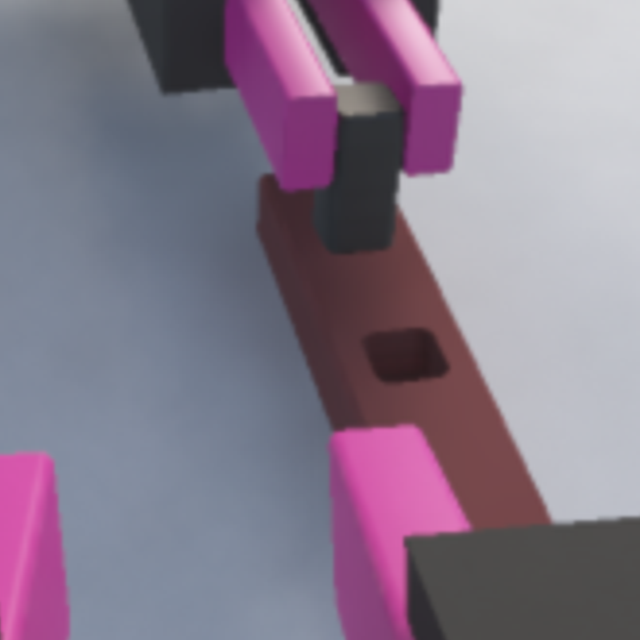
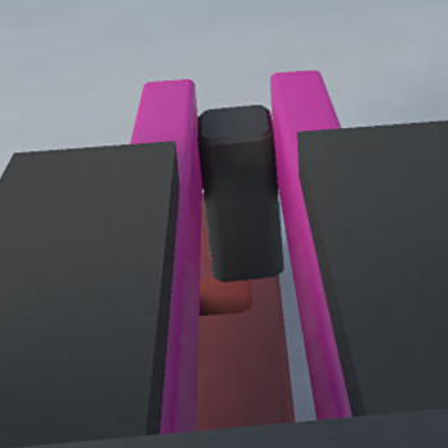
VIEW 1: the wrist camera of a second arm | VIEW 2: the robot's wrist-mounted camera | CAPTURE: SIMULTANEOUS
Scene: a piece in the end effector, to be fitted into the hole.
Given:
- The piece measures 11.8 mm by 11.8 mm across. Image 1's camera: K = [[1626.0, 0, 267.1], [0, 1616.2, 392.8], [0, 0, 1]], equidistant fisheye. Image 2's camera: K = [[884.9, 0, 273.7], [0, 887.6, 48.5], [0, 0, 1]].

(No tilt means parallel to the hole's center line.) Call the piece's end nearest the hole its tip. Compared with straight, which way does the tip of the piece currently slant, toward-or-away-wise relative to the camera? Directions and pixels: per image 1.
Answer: Toward the camera

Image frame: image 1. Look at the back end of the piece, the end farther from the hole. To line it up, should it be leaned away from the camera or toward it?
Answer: Toward it

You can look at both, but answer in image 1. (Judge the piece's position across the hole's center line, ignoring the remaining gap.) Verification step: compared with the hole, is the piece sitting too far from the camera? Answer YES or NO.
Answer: YES

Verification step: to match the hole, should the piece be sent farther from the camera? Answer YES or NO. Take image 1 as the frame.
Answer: NO

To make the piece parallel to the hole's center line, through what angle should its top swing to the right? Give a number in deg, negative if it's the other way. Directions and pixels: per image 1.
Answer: +0.7

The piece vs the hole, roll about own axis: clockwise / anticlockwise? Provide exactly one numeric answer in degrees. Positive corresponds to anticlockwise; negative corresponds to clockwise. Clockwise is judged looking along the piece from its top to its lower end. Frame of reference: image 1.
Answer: +0.8

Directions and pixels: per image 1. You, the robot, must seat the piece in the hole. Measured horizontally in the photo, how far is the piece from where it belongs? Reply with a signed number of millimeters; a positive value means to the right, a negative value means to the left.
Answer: -11 mm
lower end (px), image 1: [352, 236]
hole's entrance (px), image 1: [405, 355]
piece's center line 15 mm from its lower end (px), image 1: [358, 159]
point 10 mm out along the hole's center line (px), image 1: [411, 310]
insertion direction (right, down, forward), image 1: [-0.04, 0.73, 0.69]
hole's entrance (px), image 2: [217, 295]
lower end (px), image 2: [247, 261]
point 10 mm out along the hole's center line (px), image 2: [213, 247]
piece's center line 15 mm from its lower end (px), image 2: [240, 183]
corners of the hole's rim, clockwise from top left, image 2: [184, 279], [250, 274], [253, 312], [181, 317]
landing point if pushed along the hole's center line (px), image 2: [253, 338]
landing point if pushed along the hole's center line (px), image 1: [346, 304]

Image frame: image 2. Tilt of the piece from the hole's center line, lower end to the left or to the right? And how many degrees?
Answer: right, 1.4°
